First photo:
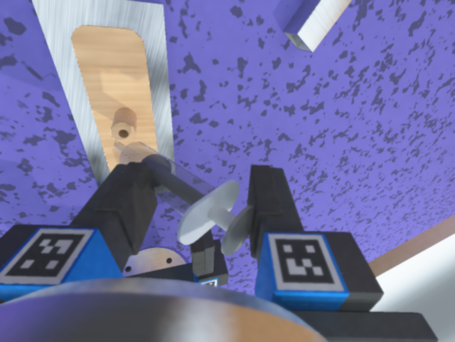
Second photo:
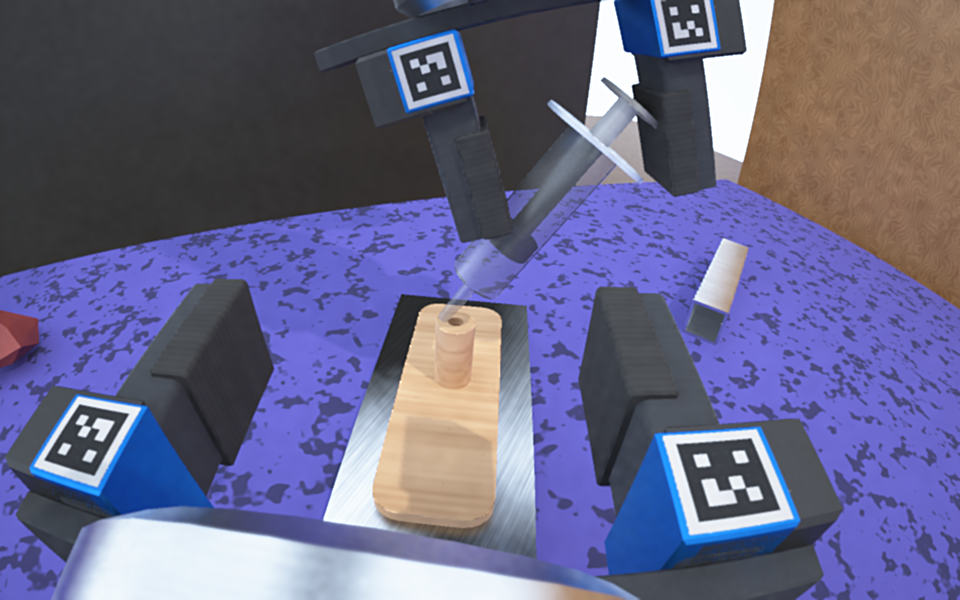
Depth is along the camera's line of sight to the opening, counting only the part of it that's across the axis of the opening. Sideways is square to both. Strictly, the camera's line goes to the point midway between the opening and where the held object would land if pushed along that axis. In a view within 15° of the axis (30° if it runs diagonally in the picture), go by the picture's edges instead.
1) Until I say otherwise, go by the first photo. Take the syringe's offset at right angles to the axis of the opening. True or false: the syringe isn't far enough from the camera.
False
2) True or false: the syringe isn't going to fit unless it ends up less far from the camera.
True
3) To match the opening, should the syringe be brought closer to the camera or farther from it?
Closer
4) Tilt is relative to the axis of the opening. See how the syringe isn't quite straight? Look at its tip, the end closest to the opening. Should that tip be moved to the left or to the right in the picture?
Right
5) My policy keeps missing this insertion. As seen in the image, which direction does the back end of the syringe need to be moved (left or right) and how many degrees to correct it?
Left, 30 degrees
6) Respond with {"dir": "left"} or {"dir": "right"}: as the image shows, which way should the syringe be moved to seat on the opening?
{"dir": "right"}
